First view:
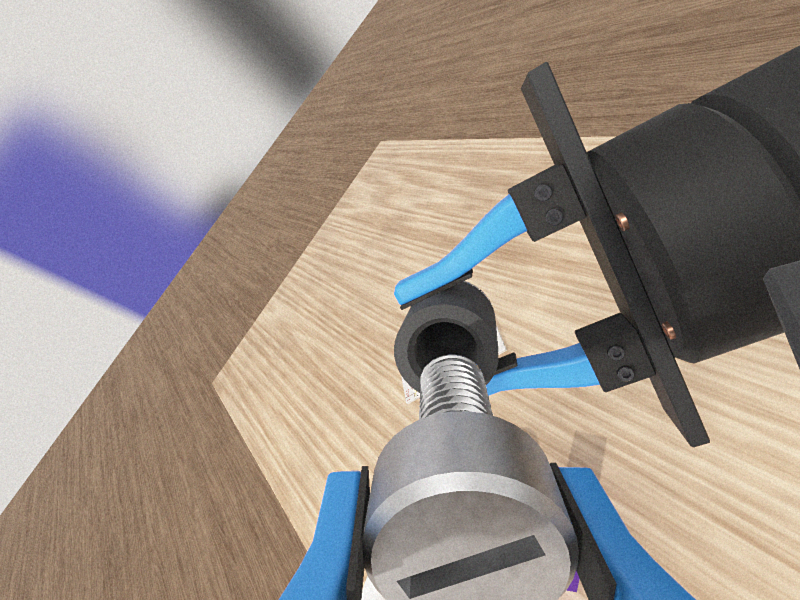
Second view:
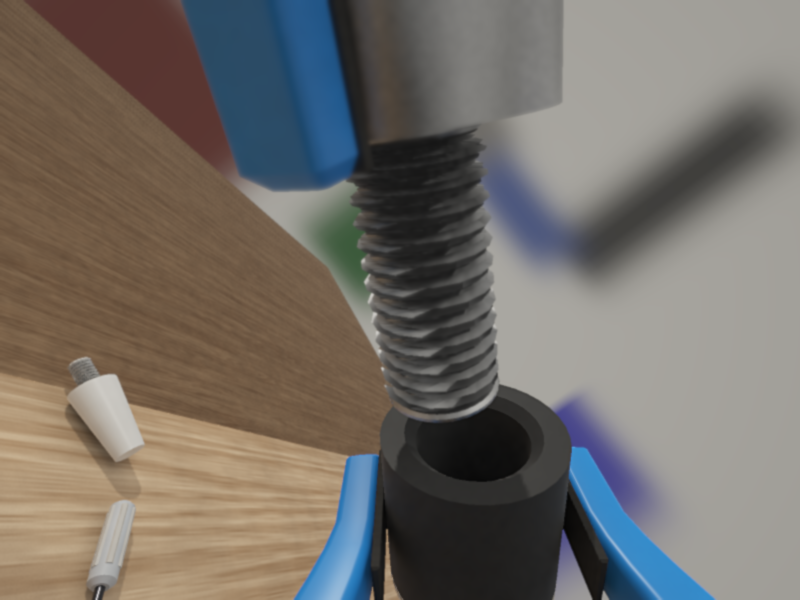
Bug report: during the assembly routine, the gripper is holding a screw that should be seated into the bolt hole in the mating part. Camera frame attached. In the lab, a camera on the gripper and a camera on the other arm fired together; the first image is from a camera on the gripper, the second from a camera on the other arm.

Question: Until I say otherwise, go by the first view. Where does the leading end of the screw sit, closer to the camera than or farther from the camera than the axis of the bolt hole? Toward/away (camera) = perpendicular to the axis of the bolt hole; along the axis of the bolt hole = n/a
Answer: Farther
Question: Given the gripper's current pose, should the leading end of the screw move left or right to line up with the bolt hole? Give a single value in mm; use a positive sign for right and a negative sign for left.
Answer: -3.5
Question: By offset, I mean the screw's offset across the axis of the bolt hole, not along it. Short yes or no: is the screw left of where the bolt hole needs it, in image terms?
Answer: No
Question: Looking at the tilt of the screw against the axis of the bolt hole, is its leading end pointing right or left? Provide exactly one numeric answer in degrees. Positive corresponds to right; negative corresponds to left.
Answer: -7
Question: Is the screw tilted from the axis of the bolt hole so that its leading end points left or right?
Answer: Left
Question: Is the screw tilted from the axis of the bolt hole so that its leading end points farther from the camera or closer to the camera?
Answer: Closer
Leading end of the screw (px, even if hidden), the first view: (452, 381)
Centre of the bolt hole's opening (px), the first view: (445, 354)
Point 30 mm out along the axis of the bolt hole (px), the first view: (436, 401)
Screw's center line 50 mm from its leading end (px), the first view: (463, 512)
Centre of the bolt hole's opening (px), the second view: (472, 430)
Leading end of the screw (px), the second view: (442, 386)
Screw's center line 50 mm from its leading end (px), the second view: (401, 65)
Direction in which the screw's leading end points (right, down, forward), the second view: [0.15, 0.89, 0.42]
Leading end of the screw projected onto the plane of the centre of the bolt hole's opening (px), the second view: (443, 433)
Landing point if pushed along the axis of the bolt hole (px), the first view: (454, 367)
